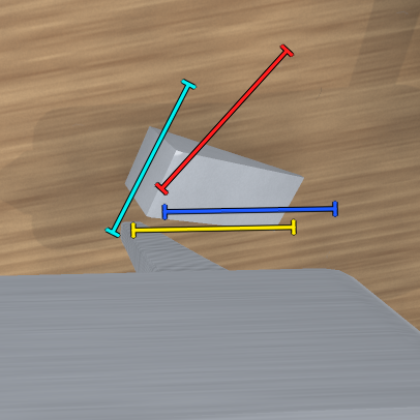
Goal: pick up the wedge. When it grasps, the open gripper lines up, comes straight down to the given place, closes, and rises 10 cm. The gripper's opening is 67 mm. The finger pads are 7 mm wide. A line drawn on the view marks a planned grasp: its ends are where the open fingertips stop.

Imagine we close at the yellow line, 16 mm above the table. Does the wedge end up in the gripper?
No.
